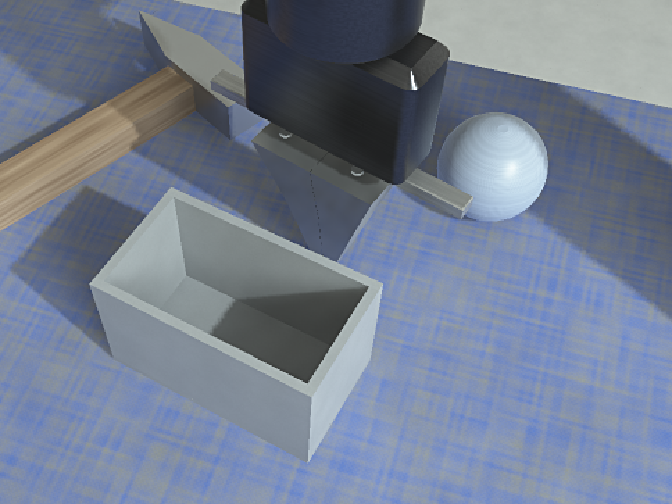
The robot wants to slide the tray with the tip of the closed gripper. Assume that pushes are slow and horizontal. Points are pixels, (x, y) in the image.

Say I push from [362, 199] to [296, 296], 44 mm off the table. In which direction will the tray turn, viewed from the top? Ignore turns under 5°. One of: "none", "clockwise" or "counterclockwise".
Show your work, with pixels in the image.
In the image, it goes mostly down.
The center of mass is at [239, 330]. Projected to the push's height, it's at [237, 305].
The push's line passes right of the center of mass.
Pushing down, right of the center of mass, turns it clockwise.
Answer: clockwise
